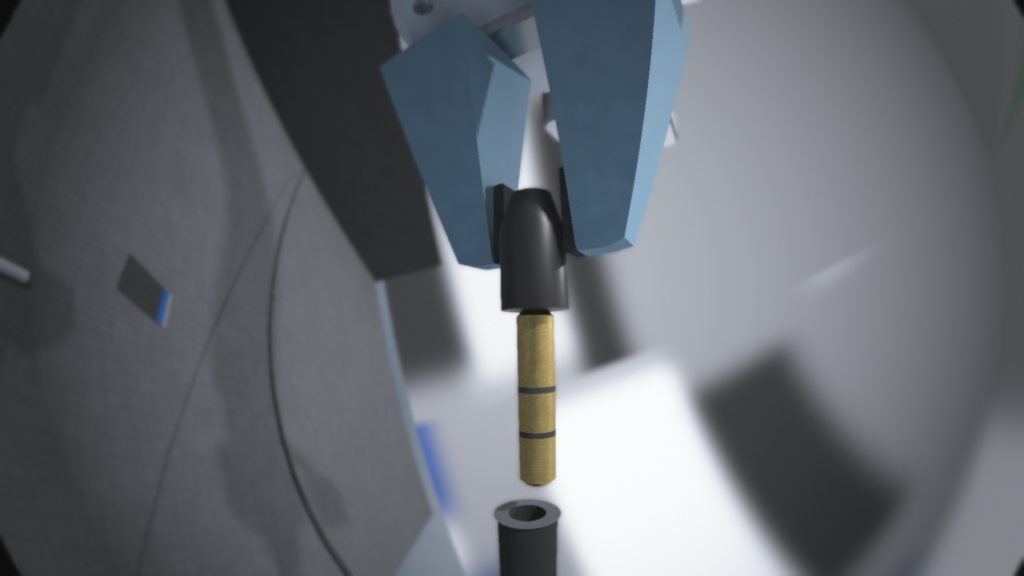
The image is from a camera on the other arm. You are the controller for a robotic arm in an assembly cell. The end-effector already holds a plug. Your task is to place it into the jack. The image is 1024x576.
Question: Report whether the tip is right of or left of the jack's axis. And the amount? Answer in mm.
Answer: 2 mm right

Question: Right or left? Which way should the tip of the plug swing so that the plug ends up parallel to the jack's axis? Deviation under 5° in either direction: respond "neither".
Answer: neither
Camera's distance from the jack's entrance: 6.9 cm
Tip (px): x=538, y=482
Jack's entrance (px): x=527, y=512
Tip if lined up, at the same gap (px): x=526, y=479

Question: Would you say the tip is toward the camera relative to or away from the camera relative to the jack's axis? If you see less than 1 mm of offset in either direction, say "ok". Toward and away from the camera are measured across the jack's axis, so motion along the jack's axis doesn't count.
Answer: Toward
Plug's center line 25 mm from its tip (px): x=535, y=340
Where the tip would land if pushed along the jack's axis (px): x=538, y=516

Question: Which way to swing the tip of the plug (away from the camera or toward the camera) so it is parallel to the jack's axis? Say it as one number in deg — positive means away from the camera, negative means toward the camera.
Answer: 0.0
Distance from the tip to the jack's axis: 2 mm
